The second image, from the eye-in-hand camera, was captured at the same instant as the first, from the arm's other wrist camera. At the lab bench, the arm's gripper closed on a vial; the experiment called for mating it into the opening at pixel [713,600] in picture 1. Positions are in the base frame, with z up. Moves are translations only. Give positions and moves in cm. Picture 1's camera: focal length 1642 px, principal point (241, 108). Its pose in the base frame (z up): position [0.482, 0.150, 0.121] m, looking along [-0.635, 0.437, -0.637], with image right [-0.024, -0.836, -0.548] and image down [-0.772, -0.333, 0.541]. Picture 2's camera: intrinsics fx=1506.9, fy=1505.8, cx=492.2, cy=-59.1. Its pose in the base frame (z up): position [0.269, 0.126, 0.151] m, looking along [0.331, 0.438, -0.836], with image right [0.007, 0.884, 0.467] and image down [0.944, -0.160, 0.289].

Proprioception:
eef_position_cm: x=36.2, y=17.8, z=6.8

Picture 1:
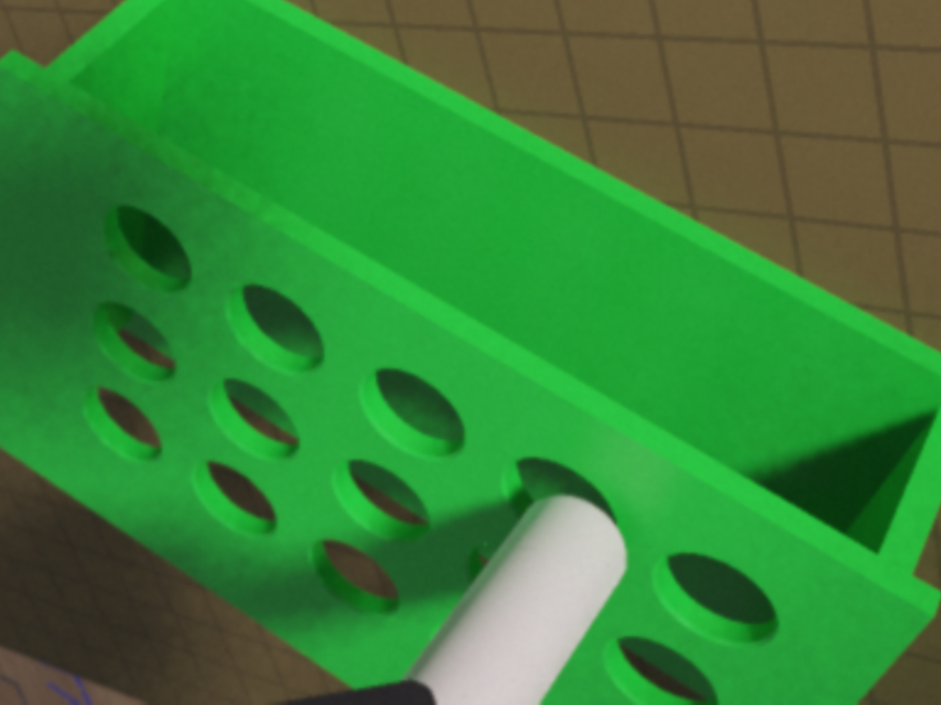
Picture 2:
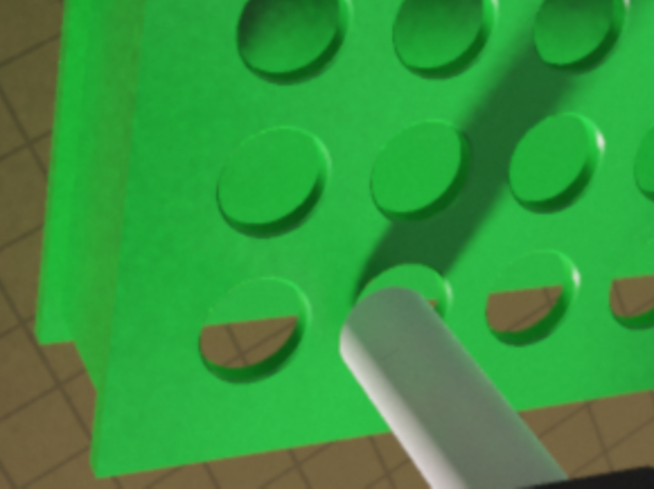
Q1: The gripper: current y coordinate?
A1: 17.8

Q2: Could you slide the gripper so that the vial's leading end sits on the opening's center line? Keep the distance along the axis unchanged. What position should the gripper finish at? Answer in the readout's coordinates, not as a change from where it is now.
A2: x=36.0, y=16.5, z=6.8

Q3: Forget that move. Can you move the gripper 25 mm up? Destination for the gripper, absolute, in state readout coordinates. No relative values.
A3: x=36.2, y=17.8, z=9.3
